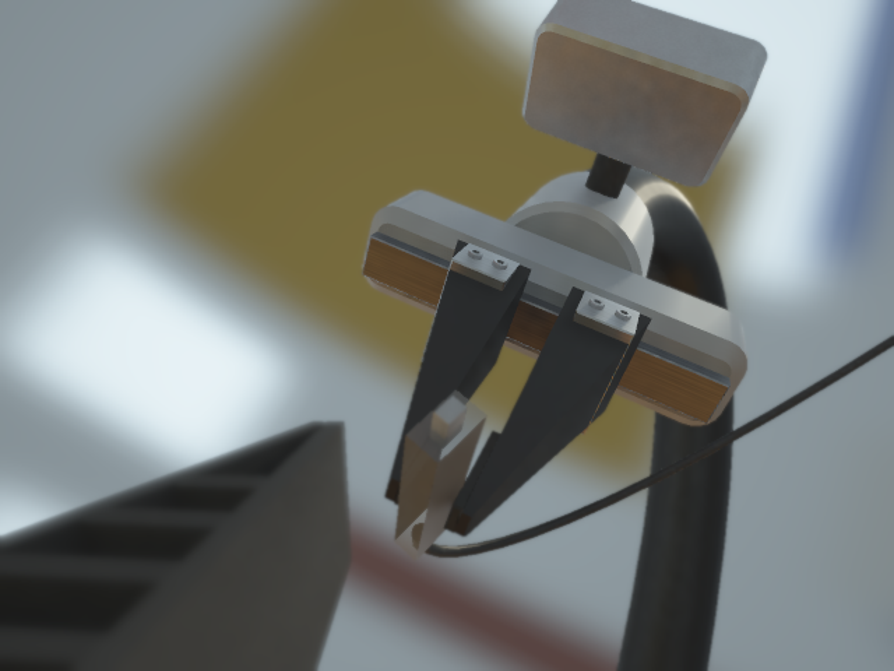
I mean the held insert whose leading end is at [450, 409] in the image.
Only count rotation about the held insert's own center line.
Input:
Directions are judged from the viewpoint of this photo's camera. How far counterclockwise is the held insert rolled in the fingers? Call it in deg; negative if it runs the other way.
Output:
-17
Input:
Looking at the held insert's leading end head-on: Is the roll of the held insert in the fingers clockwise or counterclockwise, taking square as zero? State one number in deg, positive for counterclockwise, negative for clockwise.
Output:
-17
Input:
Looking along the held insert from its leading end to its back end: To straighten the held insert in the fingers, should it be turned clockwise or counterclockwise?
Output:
counterclockwise
